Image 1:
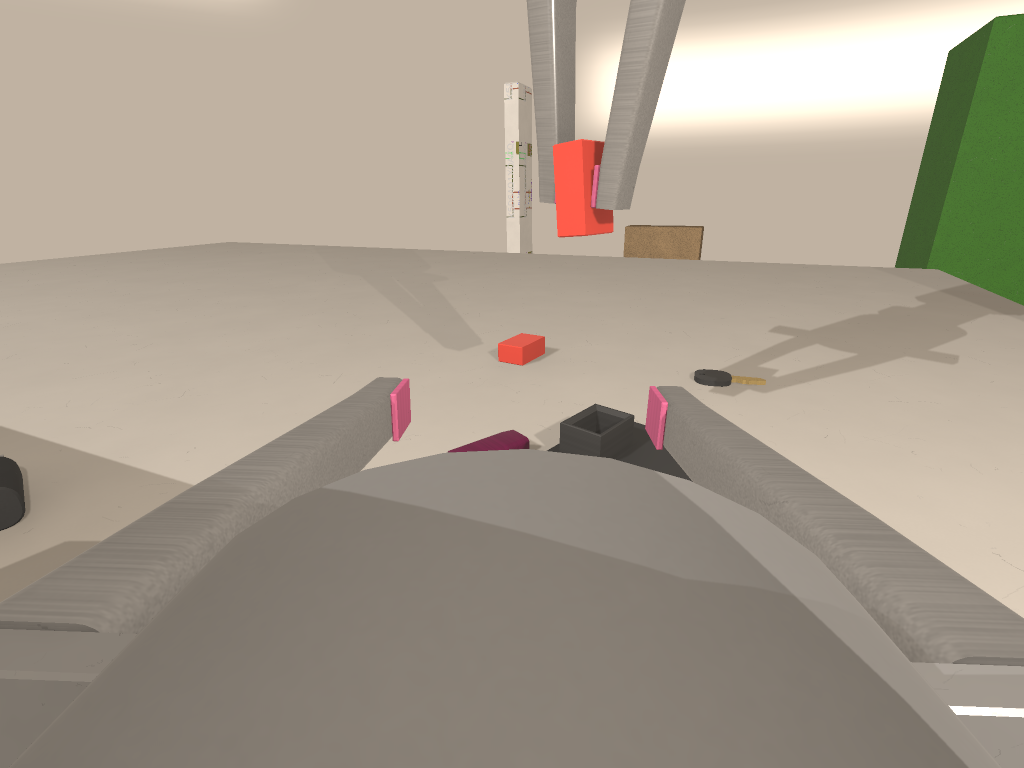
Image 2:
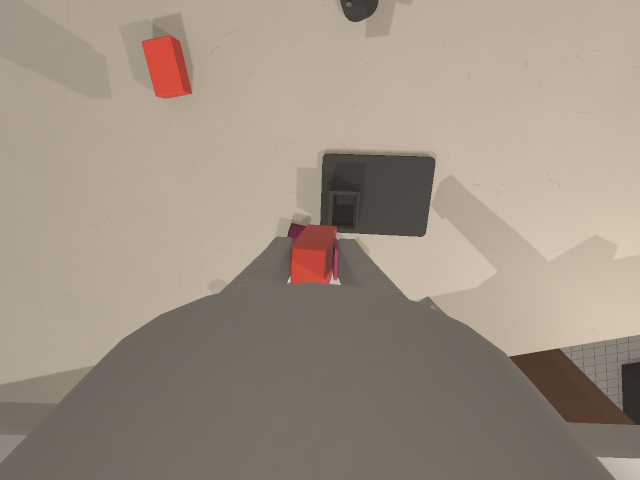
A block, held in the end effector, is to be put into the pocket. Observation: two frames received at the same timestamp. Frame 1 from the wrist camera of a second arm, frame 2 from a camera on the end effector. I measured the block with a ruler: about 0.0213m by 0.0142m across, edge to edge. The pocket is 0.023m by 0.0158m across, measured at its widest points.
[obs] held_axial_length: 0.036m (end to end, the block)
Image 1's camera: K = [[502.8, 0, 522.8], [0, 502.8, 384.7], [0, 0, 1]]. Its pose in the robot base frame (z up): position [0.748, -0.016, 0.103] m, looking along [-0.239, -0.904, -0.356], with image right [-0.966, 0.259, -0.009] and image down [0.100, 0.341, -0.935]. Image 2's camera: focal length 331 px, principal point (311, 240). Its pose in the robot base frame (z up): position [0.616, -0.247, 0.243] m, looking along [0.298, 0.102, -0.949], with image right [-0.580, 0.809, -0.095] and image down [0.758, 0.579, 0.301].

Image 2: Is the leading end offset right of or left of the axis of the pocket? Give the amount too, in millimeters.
10.4 mm left
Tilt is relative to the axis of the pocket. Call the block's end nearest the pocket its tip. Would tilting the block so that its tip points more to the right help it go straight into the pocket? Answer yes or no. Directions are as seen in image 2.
no
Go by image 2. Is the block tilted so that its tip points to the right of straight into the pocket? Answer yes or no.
yes
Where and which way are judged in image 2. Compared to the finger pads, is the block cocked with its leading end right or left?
Right
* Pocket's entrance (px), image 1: (597, 418)
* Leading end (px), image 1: (586, 235)
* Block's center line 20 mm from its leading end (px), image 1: (584, 185)
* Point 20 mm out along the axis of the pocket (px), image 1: (599, 378)
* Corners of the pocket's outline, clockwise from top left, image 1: (569, 421), (597, 406), (625, 415), (598, 431)
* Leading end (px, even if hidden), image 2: (321, 245)
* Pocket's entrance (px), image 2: (343, 211)
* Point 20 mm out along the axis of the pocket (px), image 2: (343, 217)
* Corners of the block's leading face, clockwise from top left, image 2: (309, 225), (335, 227), (333, 265), (308, 263)
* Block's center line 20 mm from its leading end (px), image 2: (314, 259)
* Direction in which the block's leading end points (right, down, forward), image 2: [0.18, -0.30, 0.94]
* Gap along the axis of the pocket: 82.8 mm
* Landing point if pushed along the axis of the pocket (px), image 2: (329, 210)
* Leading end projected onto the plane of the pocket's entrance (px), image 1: (579, 412)
